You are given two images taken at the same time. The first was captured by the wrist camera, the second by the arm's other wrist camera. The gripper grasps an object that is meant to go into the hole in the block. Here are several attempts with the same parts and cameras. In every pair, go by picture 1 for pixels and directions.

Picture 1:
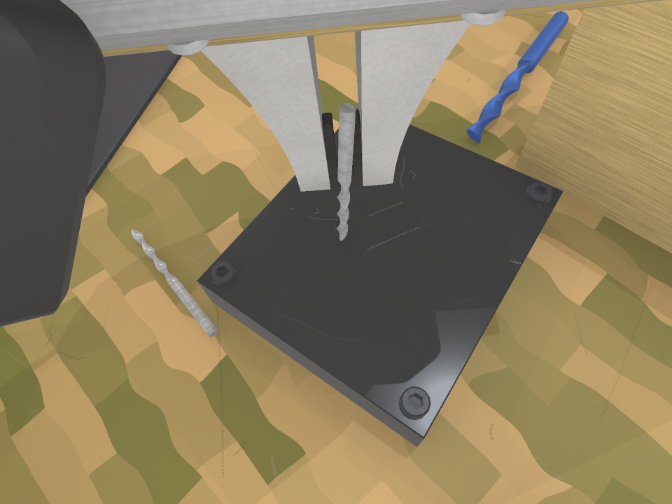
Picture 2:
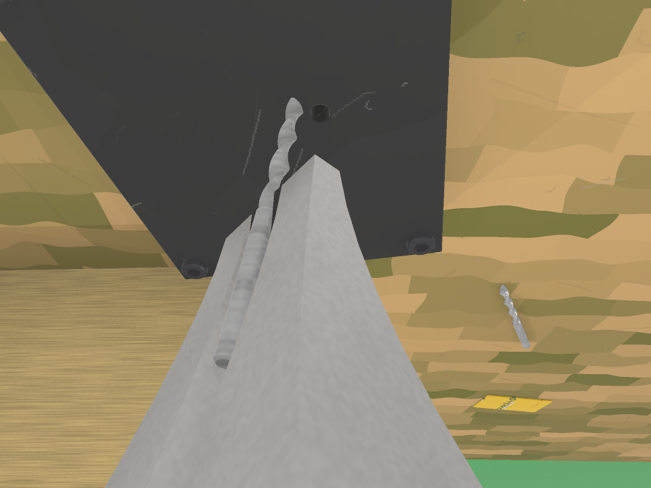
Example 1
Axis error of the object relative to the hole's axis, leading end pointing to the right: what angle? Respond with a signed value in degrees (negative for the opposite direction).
-3.5
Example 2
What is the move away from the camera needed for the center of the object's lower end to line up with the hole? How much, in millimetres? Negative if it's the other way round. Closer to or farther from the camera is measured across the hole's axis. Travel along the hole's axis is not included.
6
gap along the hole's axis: 3 mm

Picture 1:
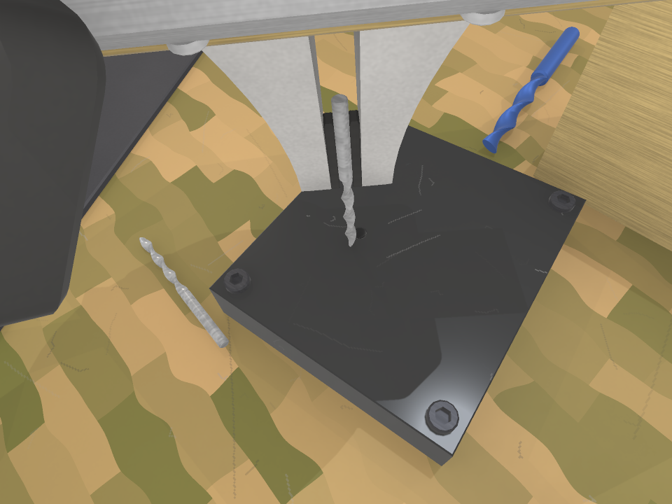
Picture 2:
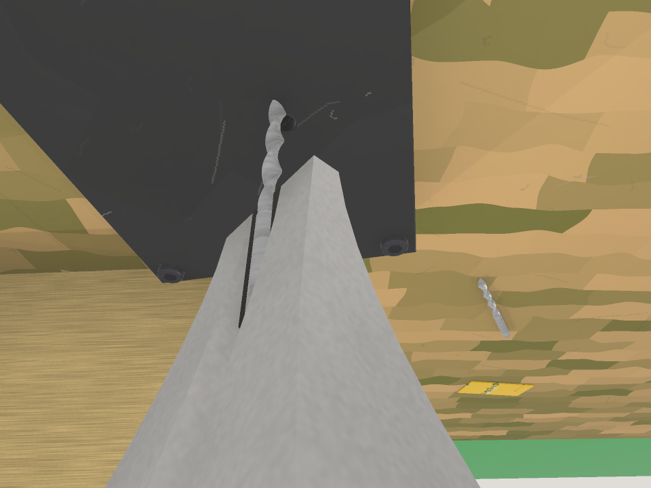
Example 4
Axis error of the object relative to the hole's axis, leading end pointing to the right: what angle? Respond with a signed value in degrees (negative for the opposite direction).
1.6
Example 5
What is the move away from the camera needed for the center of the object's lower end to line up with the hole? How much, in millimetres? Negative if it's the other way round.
4
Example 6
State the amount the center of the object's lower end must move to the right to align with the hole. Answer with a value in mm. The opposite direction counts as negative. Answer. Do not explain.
2
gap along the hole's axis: 1 mm

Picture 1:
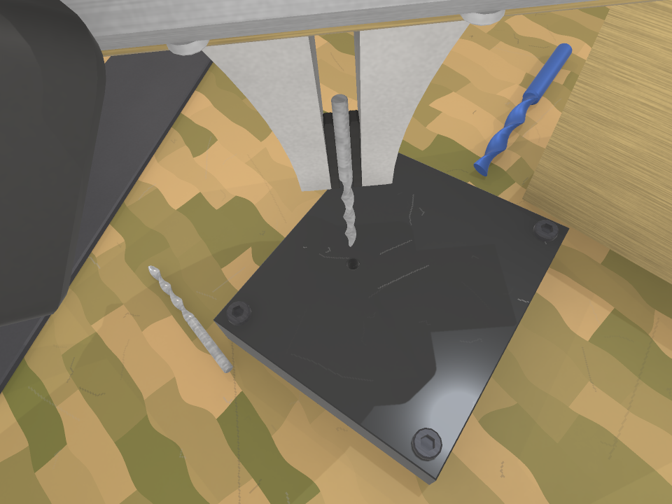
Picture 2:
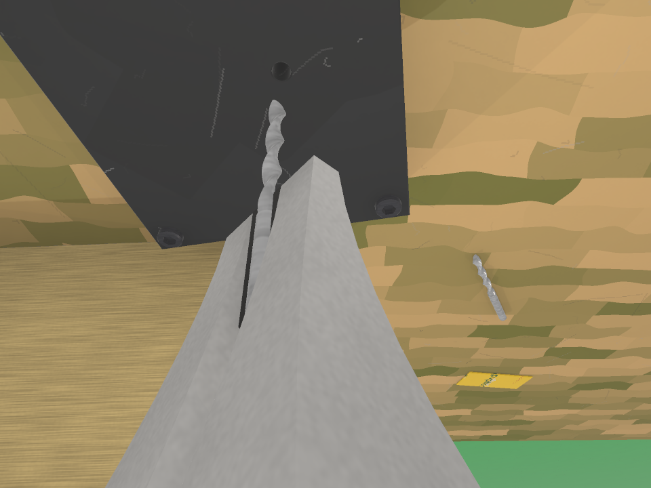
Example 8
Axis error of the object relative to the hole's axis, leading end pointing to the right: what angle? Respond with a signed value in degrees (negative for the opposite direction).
0.0
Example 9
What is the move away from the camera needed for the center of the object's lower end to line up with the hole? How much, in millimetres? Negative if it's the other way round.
0
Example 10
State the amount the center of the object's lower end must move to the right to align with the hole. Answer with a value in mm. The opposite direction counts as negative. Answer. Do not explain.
0
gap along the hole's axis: 12 mm

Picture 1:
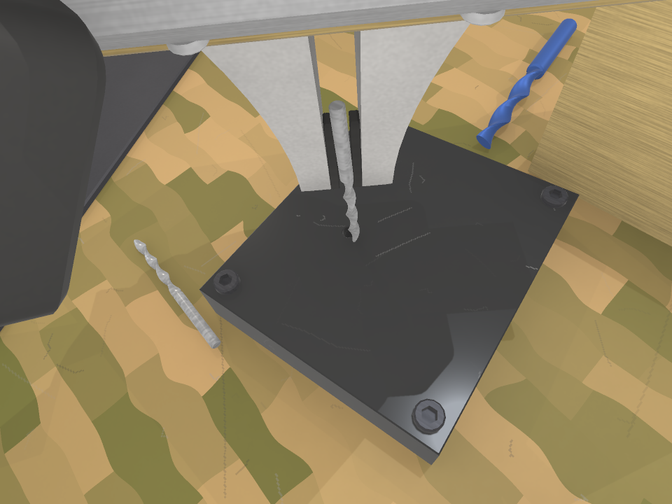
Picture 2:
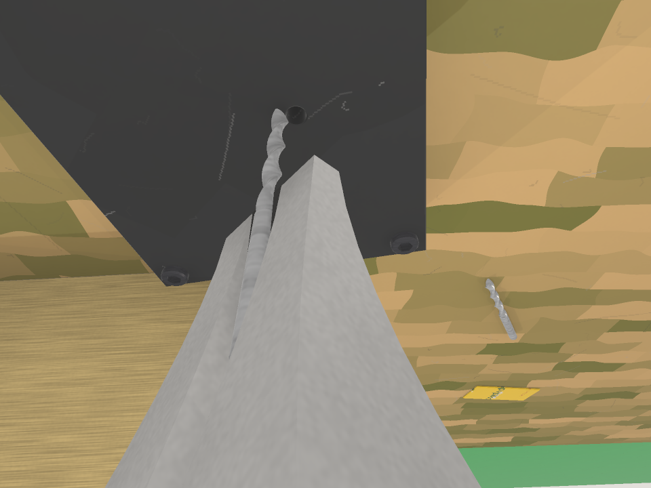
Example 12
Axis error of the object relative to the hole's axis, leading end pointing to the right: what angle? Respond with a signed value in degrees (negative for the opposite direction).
2.0
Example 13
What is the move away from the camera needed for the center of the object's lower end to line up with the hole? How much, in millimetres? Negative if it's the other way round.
2
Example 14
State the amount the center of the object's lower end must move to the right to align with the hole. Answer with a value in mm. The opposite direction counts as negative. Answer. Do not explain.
-1
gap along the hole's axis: 0 mm

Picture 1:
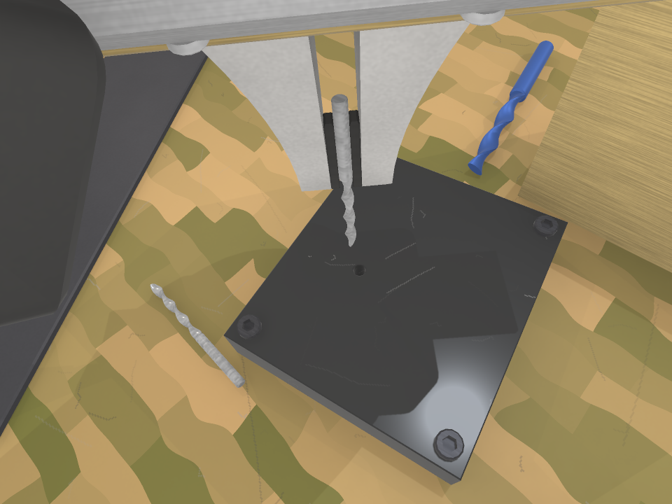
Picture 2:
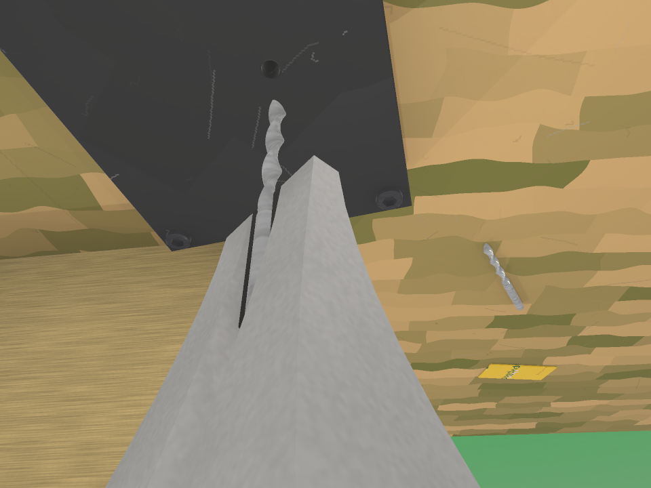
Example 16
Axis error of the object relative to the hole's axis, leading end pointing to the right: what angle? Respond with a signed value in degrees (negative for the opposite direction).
0.0
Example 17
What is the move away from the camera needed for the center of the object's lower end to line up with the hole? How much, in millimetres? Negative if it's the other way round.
-1
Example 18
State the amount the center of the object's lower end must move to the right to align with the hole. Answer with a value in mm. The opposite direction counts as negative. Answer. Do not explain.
2
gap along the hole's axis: 14 mm

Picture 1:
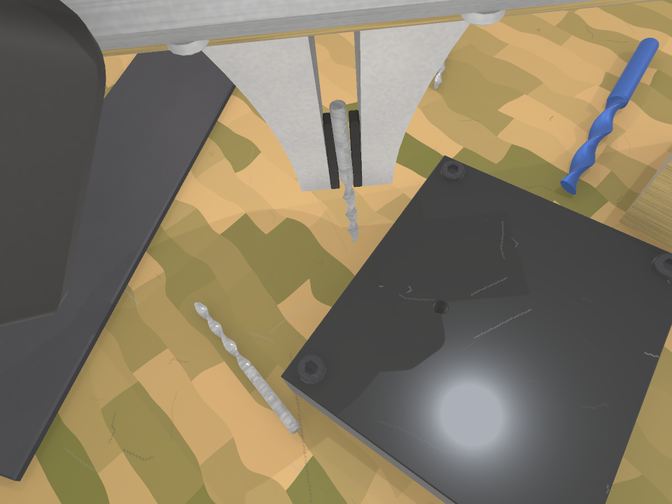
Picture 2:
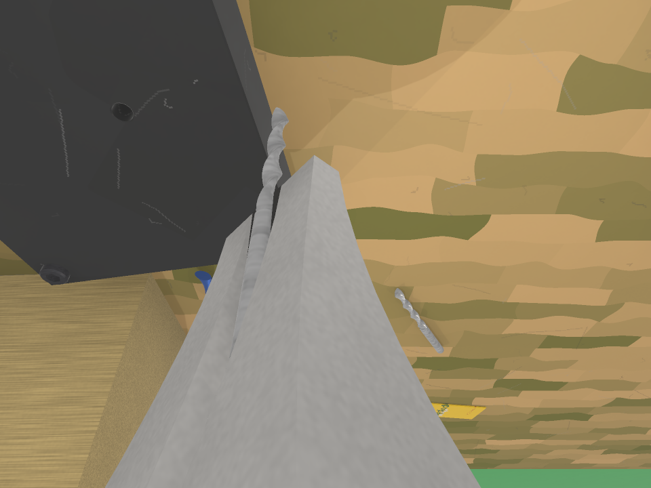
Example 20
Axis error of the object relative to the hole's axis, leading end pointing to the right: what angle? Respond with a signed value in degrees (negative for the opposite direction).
0.5
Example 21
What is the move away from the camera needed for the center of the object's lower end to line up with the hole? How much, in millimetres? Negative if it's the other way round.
-17
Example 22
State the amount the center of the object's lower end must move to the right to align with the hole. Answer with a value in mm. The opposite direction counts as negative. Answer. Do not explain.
24
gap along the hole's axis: 2 mm
